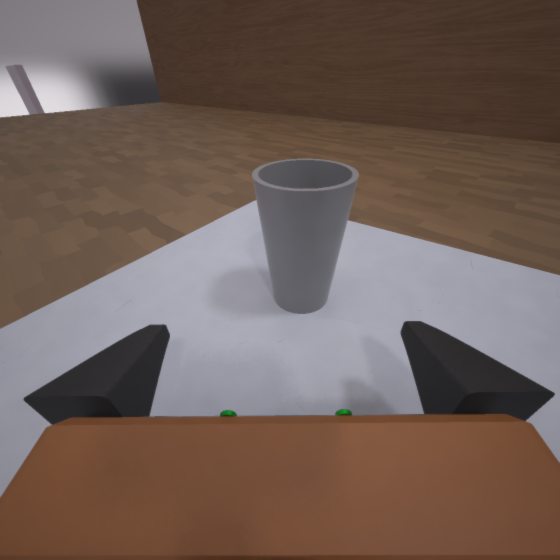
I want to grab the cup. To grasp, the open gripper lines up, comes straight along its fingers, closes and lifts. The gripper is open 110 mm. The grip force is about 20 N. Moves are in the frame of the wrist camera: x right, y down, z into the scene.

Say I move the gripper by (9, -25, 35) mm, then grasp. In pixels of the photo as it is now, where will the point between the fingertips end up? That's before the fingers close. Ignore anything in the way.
(297, 275)

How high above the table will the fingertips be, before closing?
44 mm

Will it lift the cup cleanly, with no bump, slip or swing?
No

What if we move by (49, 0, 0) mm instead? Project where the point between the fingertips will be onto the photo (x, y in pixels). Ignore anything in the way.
(388, 328)

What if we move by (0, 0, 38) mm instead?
(283, 317)

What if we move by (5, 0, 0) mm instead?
(296, 328)

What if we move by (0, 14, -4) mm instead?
(284, 361)

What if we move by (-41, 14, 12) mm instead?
(203, 352)

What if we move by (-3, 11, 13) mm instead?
(278, 345)
